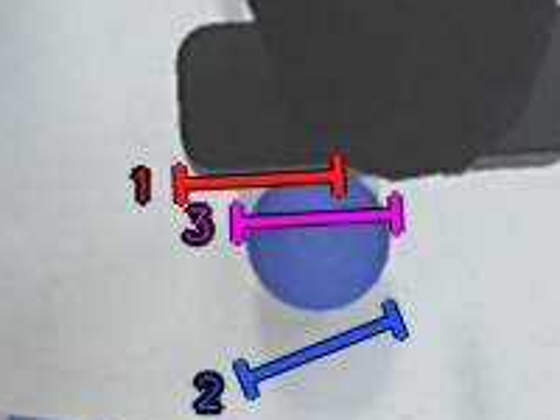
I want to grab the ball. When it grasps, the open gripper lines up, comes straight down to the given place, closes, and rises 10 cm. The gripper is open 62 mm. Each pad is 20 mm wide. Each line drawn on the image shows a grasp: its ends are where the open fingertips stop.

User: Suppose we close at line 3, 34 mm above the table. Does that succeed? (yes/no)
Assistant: yes
